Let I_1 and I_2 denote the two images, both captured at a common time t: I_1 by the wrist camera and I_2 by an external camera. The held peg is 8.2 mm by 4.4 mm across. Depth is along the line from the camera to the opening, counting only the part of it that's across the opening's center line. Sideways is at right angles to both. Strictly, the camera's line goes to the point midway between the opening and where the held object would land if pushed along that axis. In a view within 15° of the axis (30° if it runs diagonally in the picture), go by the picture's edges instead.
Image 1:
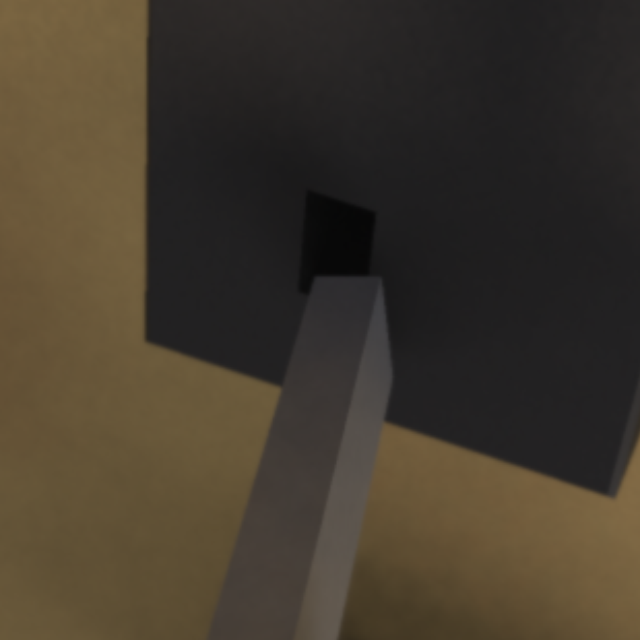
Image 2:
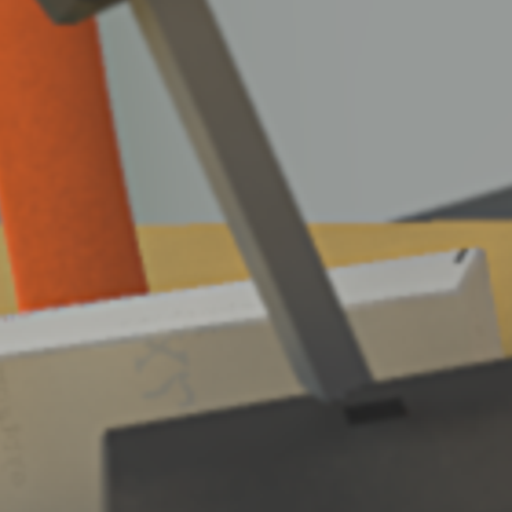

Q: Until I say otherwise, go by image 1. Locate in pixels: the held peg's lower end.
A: [355, 327]
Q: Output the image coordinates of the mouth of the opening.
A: [336, 252]
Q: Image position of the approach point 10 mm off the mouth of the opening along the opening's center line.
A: [274, 341]
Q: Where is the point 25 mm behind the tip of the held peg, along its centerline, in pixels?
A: [290, 581]
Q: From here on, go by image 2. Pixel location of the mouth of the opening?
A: [375, 411]
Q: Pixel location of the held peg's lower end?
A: [337, 384]
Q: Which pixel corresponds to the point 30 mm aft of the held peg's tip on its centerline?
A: [188, 47]
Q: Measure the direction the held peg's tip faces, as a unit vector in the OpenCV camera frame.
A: [0.34, 0.86, 0.39]
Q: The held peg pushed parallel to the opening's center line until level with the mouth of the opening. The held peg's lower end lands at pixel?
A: [341, 408]
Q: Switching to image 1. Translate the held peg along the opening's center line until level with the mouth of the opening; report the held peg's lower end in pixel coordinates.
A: [366, 309]
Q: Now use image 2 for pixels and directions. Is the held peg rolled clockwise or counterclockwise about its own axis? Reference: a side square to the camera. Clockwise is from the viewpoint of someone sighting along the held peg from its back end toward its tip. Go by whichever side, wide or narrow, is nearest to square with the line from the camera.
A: counterclockwise
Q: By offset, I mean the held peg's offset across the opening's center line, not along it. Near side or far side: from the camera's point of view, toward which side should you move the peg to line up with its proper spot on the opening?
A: Near side
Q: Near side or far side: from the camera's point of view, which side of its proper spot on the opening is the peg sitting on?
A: Far side
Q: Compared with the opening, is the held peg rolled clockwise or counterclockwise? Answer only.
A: counterclockwise
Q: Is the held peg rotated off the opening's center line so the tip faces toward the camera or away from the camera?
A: away
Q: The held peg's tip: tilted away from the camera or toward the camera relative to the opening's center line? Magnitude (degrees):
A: away, 6°
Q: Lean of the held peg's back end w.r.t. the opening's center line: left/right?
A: left
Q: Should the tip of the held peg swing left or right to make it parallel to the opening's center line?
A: left
